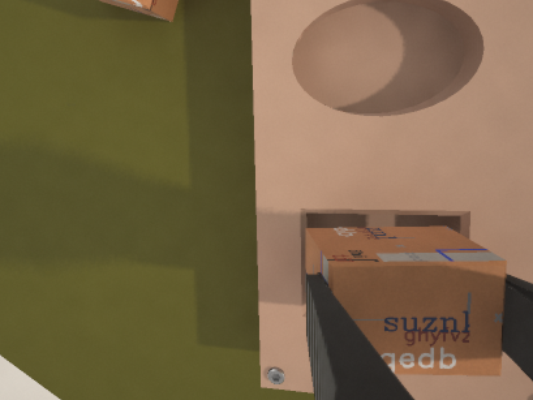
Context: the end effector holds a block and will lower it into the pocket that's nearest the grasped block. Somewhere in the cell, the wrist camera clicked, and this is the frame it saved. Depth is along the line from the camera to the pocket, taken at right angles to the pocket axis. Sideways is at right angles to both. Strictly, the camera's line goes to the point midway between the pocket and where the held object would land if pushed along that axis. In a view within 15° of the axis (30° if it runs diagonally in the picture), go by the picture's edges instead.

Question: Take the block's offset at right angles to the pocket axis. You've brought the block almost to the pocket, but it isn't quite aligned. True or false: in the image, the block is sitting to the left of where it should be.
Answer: True

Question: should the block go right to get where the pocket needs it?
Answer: yes

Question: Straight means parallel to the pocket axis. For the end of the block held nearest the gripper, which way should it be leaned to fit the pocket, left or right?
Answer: left

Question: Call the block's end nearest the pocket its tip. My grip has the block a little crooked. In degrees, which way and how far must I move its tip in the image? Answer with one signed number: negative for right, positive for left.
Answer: -8°

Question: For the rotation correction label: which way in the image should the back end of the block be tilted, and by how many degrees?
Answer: Left, 8°
